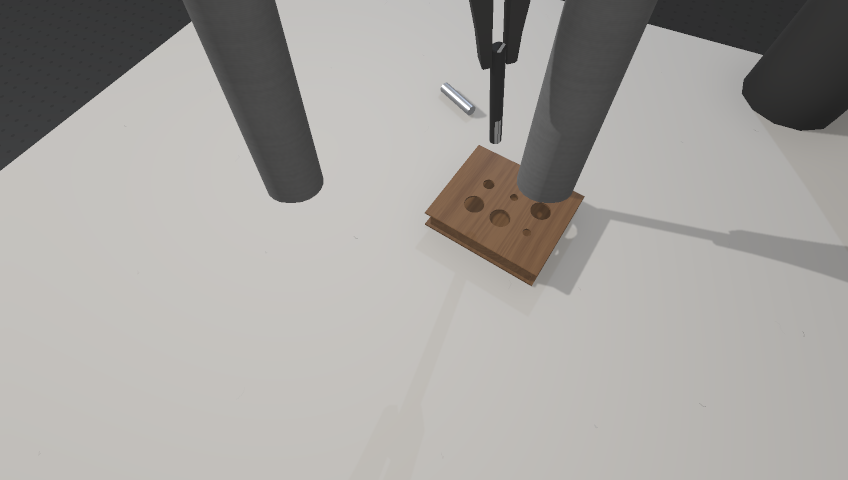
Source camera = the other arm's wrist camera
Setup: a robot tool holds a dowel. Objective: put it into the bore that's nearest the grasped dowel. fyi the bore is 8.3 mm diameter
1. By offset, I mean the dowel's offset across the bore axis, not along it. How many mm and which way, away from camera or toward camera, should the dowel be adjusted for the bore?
4.8 mm toward the camera.

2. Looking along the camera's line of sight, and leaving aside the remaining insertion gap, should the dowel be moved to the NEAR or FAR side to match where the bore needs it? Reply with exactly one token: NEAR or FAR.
NEAR

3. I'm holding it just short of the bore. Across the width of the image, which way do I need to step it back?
To the right.

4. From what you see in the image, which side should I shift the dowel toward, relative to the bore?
The right

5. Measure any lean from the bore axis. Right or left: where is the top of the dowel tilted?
left

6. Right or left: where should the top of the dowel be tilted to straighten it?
right

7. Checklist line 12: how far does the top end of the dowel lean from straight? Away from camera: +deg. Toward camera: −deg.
-2.8°

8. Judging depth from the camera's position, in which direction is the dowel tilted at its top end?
Toward the camera's position

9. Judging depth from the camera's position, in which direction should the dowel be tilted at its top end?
Away from the camera's position
